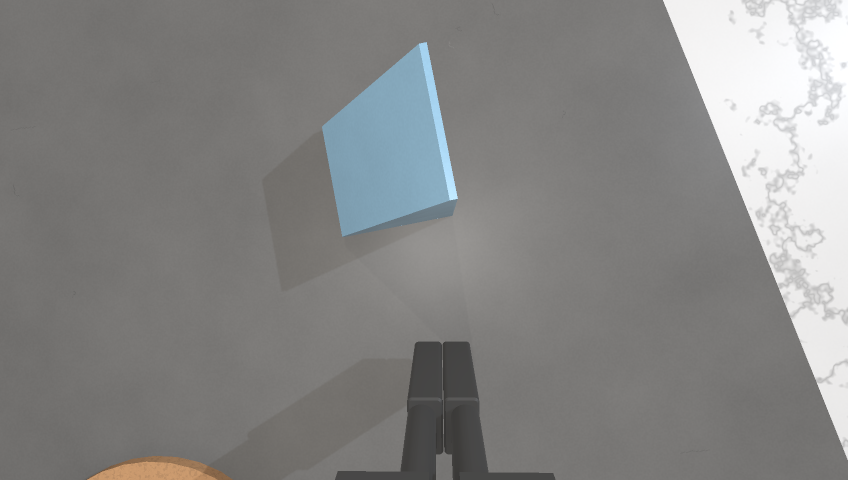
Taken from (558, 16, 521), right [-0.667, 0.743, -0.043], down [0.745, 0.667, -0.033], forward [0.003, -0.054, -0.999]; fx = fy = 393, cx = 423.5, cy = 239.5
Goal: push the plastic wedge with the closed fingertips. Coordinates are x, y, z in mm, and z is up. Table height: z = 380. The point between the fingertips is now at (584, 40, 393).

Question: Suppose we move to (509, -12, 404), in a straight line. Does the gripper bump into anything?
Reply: Yes.

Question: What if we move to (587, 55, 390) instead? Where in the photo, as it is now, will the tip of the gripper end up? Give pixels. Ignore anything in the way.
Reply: (470, 399)
